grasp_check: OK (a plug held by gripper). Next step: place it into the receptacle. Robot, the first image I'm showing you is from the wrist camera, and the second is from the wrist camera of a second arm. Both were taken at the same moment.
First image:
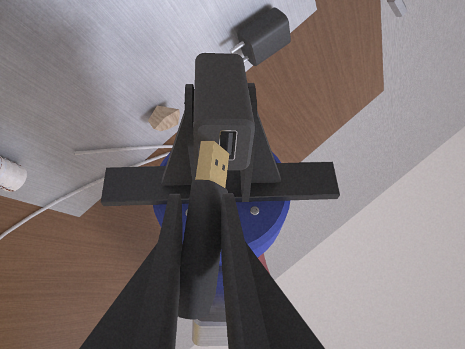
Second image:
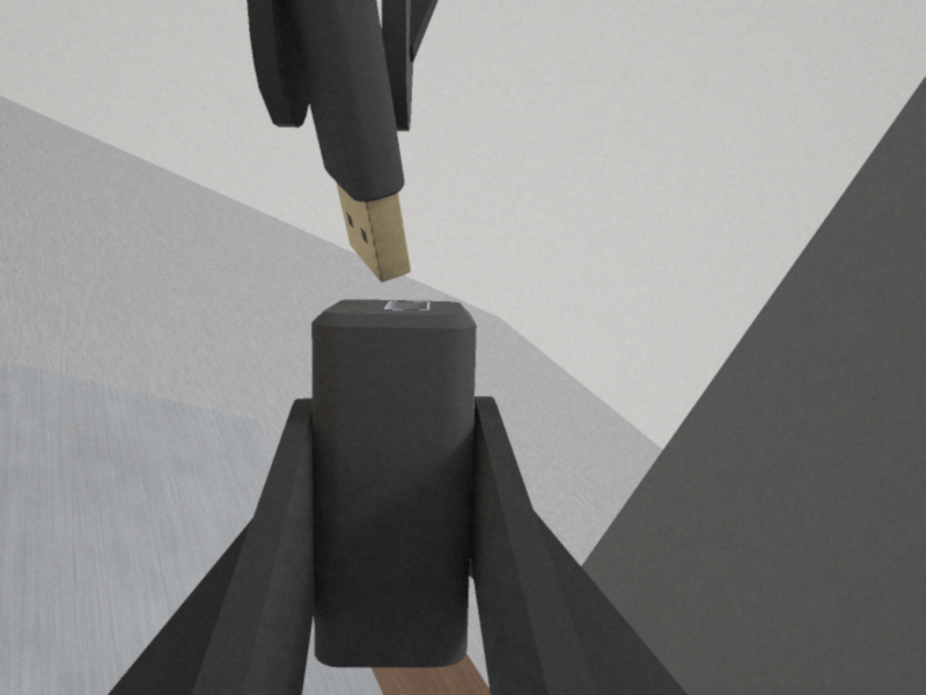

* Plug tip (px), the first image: (215, 147)
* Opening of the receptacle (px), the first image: (227, 145)
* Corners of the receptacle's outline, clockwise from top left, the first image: (220, 130), (236, 131), (233, 159), (219, 159)
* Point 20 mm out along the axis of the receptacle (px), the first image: (231, 192)
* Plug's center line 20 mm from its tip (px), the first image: (207, 211)
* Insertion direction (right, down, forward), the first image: [-0.06, -0.73, 0.68]
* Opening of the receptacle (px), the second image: (408, 305)
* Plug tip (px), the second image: (379, 259)
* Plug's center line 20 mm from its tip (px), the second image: (351, 117)
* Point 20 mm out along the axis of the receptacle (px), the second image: (410, 151)
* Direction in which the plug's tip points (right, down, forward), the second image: [0.09, 0.77, 0.63]
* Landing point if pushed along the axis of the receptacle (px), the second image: (379, 301)
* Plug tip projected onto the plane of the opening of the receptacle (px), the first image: (215, 134)
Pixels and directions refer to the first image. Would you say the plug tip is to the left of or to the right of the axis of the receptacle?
Left
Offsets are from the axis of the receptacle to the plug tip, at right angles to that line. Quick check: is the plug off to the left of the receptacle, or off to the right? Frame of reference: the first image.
It's off to the left.
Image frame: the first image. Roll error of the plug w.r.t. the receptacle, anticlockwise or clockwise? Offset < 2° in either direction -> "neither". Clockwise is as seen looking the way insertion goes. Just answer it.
Anticlockwise
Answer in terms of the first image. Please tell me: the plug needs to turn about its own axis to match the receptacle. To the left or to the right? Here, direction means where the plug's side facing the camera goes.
Right
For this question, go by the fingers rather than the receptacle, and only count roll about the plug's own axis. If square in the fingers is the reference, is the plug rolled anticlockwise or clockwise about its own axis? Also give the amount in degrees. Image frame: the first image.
Anticlockwise, 27°
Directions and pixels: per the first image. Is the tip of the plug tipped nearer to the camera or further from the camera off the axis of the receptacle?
Nearer
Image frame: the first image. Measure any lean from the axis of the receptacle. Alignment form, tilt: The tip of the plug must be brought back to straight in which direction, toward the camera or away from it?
The tip must be brought back 30° away from the camera.
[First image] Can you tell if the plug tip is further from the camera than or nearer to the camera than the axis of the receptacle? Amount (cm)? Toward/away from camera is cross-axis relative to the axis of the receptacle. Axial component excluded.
Nearer, 0.51 cm
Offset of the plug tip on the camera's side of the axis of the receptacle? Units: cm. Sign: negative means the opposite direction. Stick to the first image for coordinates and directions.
0.51
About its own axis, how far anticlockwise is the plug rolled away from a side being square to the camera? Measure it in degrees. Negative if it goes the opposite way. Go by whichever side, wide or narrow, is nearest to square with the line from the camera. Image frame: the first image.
27
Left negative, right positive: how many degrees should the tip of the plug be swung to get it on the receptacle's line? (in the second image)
-9°
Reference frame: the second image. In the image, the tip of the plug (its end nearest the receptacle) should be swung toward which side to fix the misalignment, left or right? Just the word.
left
